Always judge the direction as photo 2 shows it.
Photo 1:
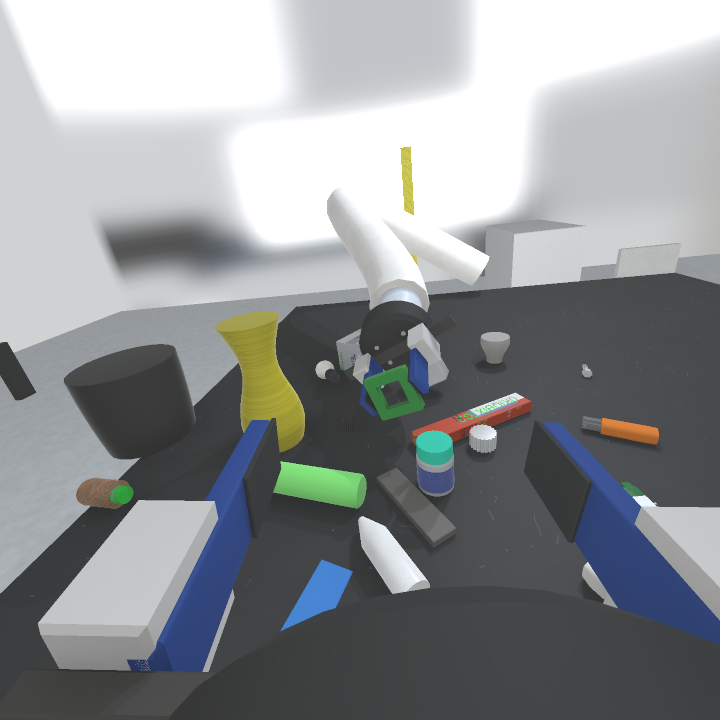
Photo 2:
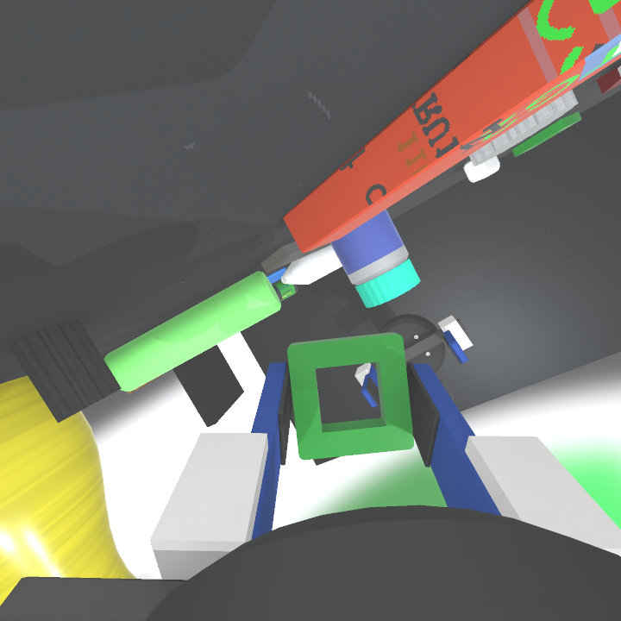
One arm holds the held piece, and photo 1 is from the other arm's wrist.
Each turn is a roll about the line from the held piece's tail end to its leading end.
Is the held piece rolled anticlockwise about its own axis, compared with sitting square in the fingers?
Yes
